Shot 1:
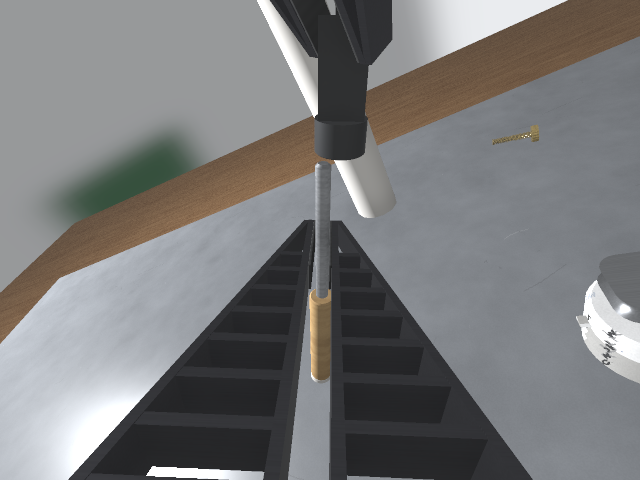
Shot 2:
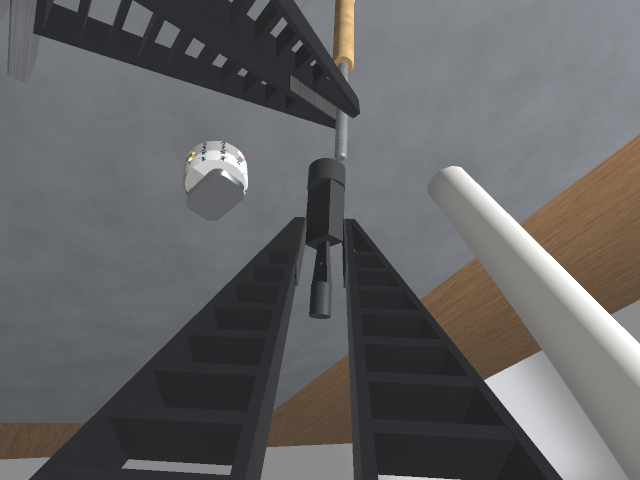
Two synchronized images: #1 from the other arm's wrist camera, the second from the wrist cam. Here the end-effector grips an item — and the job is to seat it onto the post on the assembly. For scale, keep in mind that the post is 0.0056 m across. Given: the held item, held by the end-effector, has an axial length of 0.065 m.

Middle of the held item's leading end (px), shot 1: (339, 151)
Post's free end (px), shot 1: (323, 163)
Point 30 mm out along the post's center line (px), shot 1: (324, 64)
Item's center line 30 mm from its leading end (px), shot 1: (344, 43)
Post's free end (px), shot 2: (340, 158)
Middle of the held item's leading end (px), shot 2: (327, 169)
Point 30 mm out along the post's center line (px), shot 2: (339, 215)
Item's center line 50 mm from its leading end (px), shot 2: (321, 275)
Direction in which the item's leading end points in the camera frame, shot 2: [0.05, -0.89, 0.45]
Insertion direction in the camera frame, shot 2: [0.05, -0.89, 0.45]
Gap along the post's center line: 5 mm
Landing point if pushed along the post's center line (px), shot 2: (327, 160)
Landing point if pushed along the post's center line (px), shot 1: (339, 166)

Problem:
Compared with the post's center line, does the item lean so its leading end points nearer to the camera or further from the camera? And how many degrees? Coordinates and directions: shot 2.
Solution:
0°

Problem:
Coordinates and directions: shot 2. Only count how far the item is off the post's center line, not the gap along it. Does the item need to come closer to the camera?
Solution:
Yes.

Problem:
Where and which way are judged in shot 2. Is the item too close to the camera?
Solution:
No.

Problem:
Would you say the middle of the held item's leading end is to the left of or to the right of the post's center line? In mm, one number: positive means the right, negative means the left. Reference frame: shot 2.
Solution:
-6

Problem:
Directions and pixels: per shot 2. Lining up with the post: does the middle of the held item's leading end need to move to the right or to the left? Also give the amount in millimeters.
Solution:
Right, 6 mm

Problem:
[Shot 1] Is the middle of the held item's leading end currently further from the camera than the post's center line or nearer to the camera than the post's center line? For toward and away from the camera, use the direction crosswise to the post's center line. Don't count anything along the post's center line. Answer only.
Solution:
Nearer

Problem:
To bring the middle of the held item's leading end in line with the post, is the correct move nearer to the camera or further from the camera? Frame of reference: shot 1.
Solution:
Further
